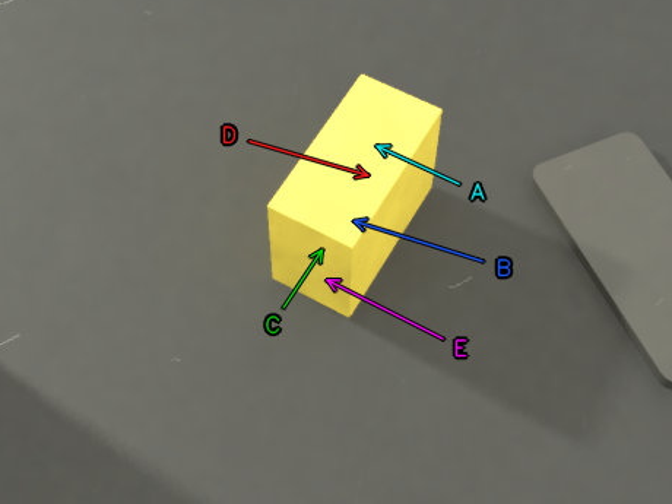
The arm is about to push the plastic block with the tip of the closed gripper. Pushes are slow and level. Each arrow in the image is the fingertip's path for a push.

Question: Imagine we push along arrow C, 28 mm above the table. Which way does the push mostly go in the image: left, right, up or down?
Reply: up

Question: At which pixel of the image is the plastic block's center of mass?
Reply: (355, 195)

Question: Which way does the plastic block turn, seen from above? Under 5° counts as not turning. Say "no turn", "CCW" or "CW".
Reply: no turn
